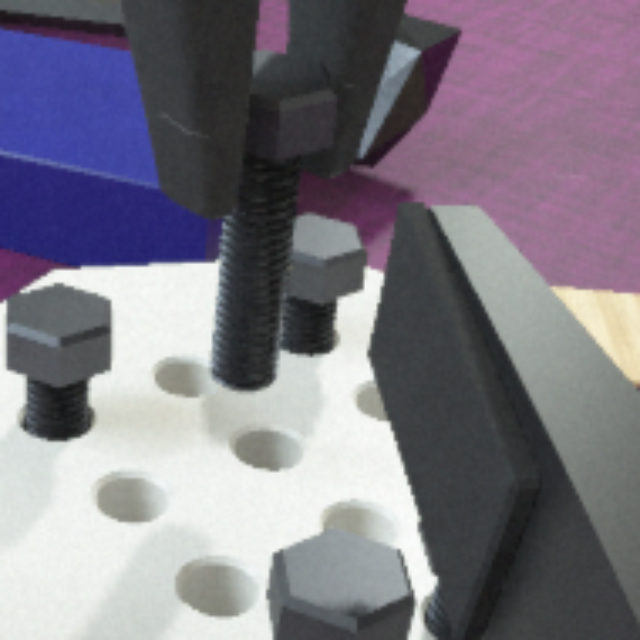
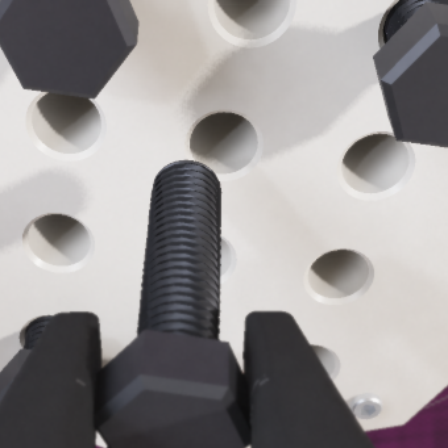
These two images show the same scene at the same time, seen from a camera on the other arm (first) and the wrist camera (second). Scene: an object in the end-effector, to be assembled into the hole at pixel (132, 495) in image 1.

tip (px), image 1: (243, 373)
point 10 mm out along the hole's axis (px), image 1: (137, 424)
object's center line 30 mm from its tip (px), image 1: (266, 137)
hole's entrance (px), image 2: (66, 125)
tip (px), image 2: (186, 188)
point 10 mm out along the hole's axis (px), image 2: (58, 168)
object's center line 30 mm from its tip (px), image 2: (175, 377)
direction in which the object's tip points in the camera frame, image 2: [0.03, -0.73, 0.69]
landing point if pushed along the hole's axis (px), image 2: (186, 137)
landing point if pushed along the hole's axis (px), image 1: (234, 455)
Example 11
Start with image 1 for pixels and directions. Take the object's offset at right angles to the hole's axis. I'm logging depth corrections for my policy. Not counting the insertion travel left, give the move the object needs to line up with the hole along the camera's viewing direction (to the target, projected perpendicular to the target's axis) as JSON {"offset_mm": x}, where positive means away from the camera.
{"offset_mm": -9}
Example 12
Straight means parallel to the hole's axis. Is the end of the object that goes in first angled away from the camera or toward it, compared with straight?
away
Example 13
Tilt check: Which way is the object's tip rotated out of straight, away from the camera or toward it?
The tip is rotated 3° away from the camera.
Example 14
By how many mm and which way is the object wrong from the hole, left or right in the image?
11 mm right
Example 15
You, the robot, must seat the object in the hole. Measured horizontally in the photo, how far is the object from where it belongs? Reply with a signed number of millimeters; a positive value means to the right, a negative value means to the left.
+11 mm
